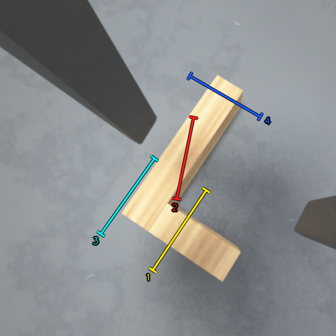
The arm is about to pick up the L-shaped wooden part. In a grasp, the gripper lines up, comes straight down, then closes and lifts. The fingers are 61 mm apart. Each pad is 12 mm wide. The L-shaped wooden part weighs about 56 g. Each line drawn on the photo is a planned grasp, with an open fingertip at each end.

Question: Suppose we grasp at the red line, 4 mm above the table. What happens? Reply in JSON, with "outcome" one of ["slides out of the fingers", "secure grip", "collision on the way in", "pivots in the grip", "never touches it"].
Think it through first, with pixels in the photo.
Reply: Open fingertips: [176, 198] and [193, 117]
Way in: a finger hits the L-shaped wooden part at [172, 196].
Answer: {"outcome": "collision on the way in"}
